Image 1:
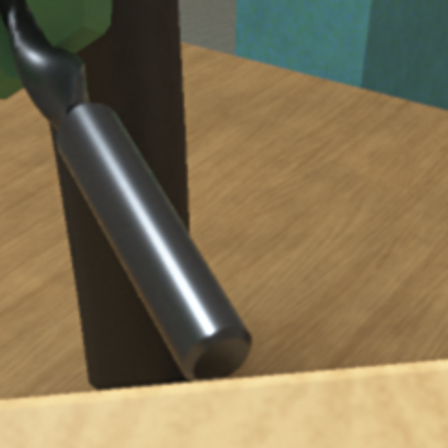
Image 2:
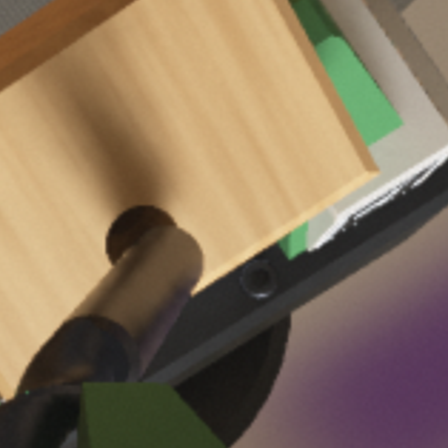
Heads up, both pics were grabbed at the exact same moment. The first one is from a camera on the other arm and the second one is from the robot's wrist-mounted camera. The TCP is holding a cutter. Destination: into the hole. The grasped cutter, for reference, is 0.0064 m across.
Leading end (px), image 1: (221, 361)
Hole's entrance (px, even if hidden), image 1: (215, 409)
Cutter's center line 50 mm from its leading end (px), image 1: (15, 9)
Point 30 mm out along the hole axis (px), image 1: (171, 100)
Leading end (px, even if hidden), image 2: (168, 260)
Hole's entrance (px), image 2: (143, 243)
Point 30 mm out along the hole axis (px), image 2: (226, 351)
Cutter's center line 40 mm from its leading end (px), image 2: (53, 415)
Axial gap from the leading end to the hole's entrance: 0.004 m
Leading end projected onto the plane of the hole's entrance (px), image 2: (159, 250)
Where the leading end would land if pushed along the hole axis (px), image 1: (227, 402)
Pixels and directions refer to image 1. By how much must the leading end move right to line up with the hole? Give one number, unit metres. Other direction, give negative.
-0.001
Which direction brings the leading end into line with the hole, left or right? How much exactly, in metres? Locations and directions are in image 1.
Left, 0.001 m
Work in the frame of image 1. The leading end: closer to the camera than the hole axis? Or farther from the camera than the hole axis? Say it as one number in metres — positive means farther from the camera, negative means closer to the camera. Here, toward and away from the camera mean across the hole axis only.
-0.001
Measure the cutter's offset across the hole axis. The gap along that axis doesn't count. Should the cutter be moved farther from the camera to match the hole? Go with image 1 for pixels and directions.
Yes
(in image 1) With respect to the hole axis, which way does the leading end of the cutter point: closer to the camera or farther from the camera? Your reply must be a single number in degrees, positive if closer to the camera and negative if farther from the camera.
11
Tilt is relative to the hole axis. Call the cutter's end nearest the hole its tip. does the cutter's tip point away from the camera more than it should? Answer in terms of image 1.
no
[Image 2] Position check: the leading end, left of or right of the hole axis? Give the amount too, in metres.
Right, 0.002 m
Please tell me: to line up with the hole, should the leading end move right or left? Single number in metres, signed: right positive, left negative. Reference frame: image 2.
-0.002
